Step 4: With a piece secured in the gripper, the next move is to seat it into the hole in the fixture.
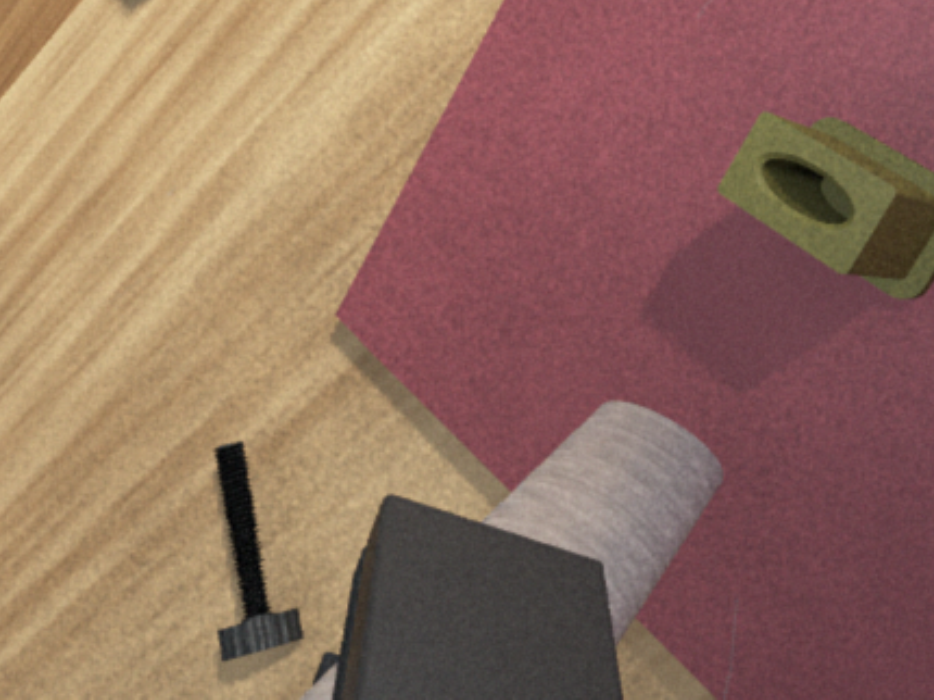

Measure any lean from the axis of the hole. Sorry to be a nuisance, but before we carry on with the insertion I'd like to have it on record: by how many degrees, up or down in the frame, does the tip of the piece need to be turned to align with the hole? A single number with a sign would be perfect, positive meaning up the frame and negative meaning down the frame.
-15°
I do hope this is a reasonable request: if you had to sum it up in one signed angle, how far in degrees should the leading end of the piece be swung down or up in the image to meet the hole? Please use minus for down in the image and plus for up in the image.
-15°
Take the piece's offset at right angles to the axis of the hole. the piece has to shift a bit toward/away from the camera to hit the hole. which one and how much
away, 1.0 mm
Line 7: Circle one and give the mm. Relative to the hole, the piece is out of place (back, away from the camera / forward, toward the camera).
Forward, toward the camera, 1.0 mm
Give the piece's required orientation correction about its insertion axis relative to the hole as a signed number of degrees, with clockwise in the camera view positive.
5°
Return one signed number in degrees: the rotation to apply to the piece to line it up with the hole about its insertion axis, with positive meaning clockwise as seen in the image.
5
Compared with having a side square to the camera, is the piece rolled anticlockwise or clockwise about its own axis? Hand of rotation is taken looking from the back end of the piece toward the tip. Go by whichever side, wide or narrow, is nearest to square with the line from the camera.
Anticlockwise
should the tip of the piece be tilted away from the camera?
no
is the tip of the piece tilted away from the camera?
yes
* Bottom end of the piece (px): [660, 442]
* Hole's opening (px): [802, 190]
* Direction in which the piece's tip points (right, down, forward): [0.46, -0.06, 0.89]
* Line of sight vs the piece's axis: 28°
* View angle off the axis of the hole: 21°
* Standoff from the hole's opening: 31.8 mm
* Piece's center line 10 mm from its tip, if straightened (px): [589, 455]
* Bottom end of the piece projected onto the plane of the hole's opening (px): [817, 413]
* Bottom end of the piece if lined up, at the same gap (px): [649, 152]
